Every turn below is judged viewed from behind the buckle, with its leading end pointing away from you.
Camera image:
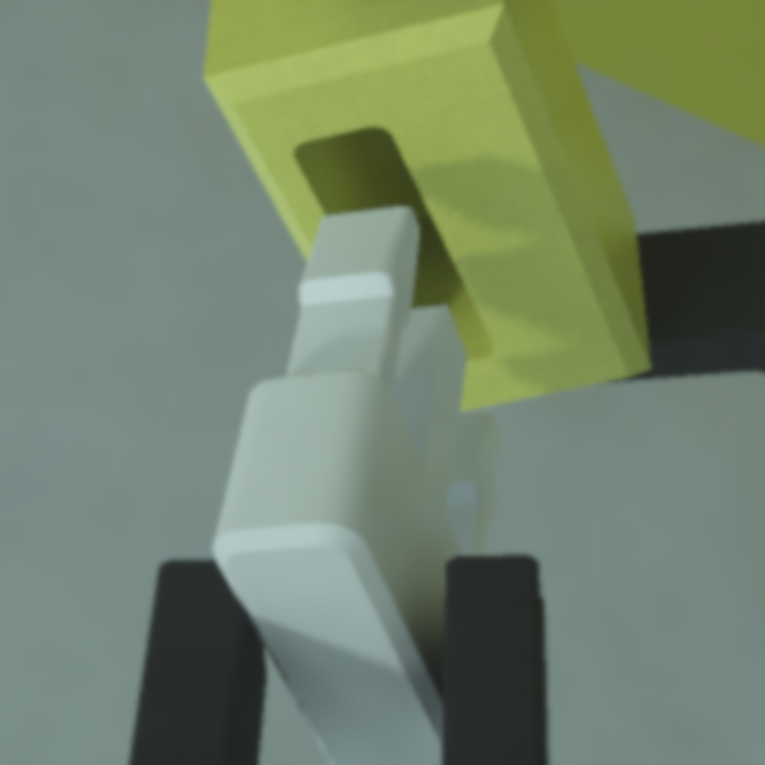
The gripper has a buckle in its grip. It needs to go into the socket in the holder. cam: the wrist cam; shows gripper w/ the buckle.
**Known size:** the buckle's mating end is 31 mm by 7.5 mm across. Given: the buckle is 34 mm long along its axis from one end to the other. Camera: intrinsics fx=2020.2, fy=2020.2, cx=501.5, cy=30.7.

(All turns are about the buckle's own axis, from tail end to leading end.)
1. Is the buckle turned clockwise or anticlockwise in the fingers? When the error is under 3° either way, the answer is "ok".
anticlockwise

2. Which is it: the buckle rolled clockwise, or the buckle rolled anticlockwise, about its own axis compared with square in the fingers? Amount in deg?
14° anticlockwise
